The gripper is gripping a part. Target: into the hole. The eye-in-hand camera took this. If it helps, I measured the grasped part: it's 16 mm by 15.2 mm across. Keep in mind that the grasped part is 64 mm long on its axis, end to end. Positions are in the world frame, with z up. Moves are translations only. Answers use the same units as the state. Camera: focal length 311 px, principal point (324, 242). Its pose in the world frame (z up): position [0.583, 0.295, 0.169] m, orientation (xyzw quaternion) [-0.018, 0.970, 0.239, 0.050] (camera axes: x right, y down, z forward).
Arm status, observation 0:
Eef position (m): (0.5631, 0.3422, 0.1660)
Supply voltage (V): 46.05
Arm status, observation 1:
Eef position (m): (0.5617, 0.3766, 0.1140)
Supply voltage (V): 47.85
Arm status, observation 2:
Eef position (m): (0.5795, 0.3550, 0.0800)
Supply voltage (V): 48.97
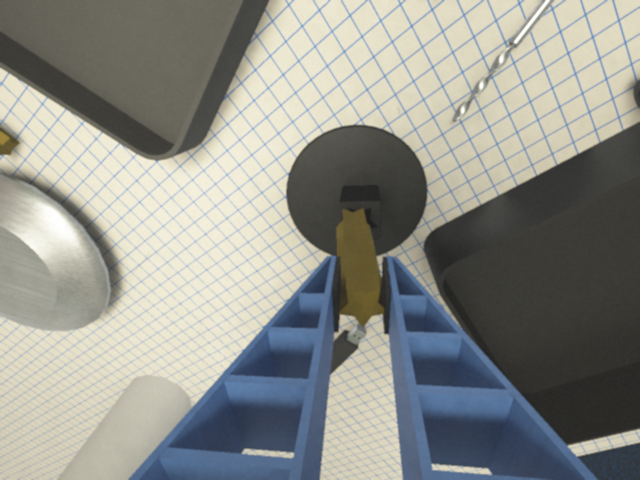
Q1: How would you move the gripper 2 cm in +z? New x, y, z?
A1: (0.5795, 0.3550, 0.1000)
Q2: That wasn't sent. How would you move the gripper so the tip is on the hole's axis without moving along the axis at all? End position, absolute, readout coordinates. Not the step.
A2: (0.5761, 0.3562, 0.0800)
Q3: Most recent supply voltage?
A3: 48.97 V
